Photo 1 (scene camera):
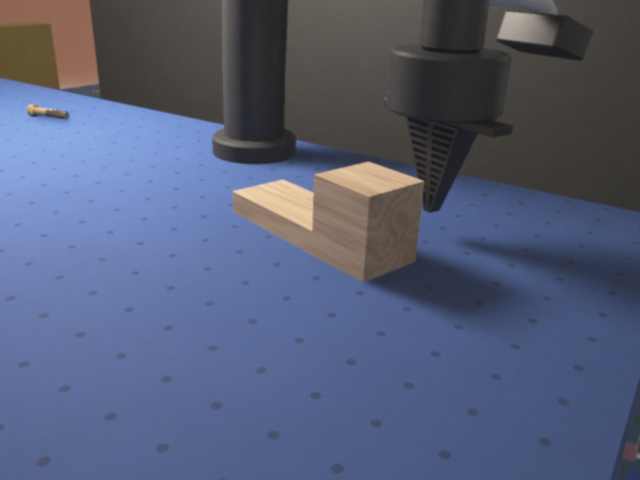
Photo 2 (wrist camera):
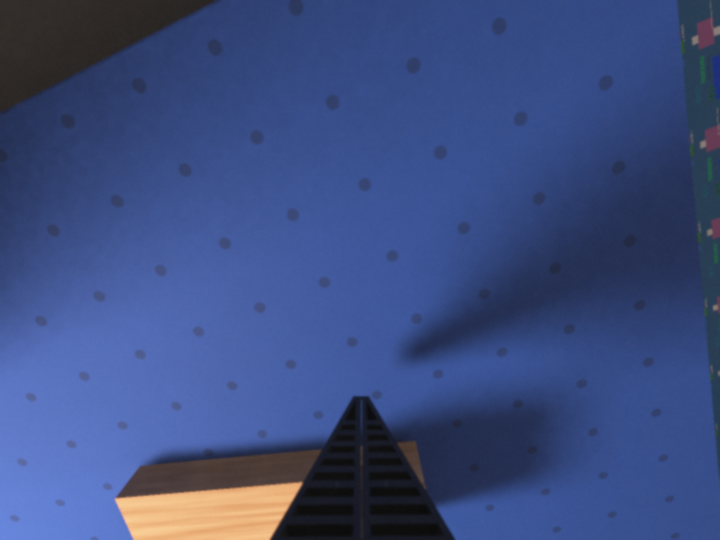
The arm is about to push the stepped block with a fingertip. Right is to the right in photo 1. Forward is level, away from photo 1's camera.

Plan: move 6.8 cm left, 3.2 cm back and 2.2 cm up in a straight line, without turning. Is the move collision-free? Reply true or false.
false
